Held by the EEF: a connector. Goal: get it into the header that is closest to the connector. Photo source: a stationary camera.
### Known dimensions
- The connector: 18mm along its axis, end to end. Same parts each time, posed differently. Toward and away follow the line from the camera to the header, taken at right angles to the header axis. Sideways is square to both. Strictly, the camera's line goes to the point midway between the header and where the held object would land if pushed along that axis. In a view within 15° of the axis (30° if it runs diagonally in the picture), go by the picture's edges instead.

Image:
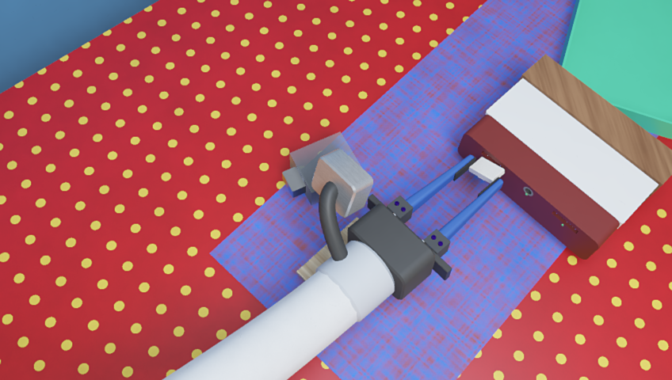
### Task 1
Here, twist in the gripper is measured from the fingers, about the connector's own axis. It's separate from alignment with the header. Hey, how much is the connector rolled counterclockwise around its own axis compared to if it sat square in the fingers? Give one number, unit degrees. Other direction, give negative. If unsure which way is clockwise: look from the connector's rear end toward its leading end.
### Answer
17
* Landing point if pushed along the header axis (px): [494, 163]
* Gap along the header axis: 1 mm

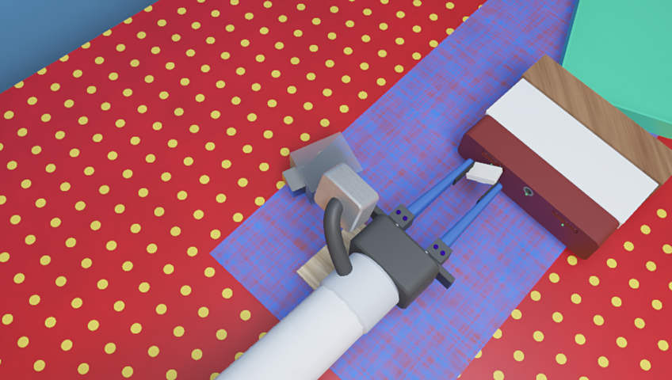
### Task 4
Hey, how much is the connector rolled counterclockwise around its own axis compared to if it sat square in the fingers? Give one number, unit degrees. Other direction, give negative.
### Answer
27
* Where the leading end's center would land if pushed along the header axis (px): [492, 163]
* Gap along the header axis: 6 mm
